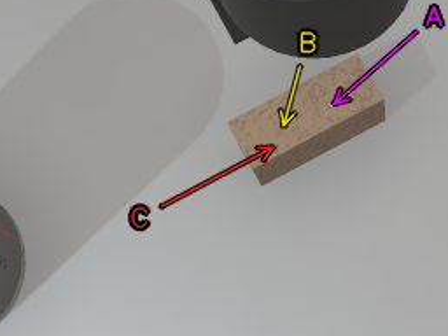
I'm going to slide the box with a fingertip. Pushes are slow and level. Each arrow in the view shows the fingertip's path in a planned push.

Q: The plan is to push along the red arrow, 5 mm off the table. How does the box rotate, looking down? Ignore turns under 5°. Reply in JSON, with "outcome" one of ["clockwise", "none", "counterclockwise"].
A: {"outcome": "none"}
